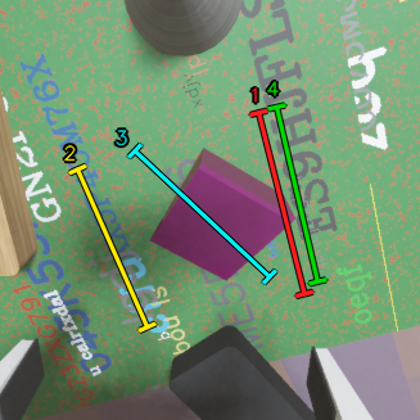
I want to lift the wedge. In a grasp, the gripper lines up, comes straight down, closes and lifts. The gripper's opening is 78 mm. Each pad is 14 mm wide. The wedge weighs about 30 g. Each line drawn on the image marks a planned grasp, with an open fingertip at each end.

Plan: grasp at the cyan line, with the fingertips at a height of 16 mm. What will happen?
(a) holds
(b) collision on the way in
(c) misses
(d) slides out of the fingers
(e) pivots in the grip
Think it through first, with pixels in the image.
Open fingertips: (134, 150) and (269, 276)
Way in: clear.
The fingers overlap it by 8 mm from their tips.
Width at the pads: 42 mm
Once gripped, the pads press on it about 20° from head-on.
Weight: about 30 g
Center of mass: (223, 213), 6 mm horizontally from the middle of where it's gripped
The pads can hold that.
Answer: a
